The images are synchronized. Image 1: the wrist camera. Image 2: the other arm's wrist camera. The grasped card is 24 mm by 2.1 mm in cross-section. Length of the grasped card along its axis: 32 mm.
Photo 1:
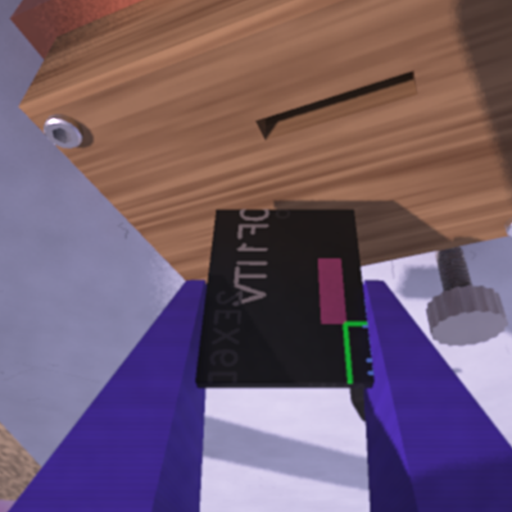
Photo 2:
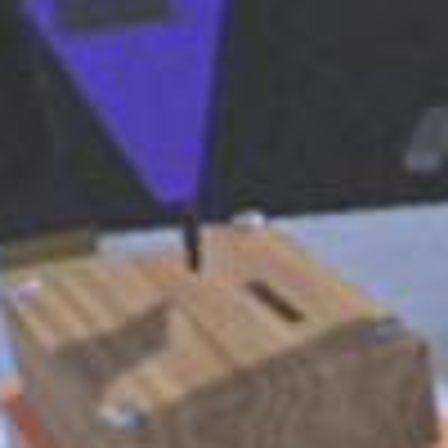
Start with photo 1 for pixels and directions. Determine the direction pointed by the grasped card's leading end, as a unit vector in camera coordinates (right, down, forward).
[0.00, -0.80, 0.60]
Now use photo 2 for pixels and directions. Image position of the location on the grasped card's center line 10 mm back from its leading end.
(186, 204)
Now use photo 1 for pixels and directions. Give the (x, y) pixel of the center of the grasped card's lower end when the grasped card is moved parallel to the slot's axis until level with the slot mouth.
(285, 172)
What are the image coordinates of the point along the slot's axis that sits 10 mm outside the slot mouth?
(338, 148)
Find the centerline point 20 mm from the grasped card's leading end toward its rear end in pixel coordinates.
(284, 310)
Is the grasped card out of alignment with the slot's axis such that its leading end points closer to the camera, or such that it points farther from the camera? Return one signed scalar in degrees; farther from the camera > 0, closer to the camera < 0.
+0.5
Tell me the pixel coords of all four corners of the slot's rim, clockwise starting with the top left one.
(255, 120), (413, 70), (417, 94), (265, 140)
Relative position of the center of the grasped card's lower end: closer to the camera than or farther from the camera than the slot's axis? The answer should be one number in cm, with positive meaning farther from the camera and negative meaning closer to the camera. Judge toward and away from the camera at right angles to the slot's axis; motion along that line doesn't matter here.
+1.35
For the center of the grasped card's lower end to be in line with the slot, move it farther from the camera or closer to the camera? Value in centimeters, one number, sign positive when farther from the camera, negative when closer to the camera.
-1.35
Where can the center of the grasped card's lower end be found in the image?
(285, 212)
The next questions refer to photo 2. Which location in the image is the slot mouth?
(273, 301)
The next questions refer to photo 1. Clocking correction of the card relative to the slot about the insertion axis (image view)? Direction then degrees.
CCW 20.4 deg
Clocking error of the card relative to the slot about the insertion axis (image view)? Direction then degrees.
CW 20.4 deg
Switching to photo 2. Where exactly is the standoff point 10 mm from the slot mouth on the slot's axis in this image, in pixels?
(265, 255)
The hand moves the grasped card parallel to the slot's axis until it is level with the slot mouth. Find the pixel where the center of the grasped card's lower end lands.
(205, 296)
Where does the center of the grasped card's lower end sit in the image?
(195, 251)
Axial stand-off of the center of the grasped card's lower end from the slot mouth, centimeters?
1.02 cm
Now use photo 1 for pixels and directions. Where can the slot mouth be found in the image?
(334, 108)
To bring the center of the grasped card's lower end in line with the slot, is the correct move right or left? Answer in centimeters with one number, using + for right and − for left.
+0.91
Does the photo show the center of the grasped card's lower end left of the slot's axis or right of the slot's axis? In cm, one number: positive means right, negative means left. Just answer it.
-0.91
